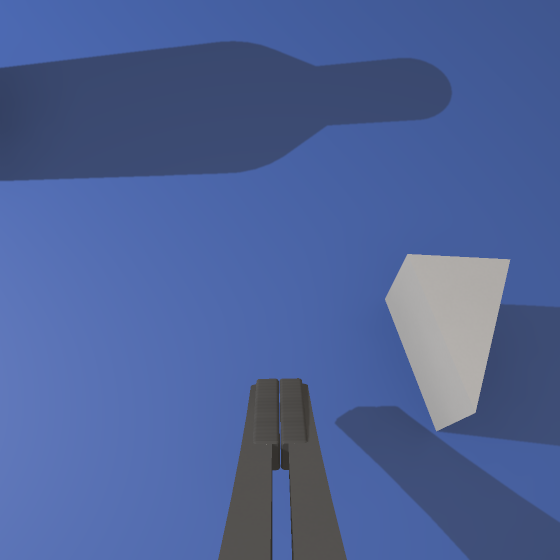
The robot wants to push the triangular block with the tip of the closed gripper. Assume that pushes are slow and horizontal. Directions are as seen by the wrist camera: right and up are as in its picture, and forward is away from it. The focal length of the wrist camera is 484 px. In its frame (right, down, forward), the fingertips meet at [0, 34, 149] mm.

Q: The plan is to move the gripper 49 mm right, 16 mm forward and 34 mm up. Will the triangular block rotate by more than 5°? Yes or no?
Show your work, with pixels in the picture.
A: The push goes from [279, 390] to [422, 279].
In the picture, it goes mostly right.
The center of mass is at [445, 324]. Projected to the push's height, it's at [448, 320].
The push's line passes above the center of mass.
Pushing right, above the center of mass, turns it clockwise.
Answer: Yes

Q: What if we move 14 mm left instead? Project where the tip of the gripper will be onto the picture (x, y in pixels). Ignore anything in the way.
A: [233, 390]

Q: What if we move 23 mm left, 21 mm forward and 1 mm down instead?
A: [215, 378]
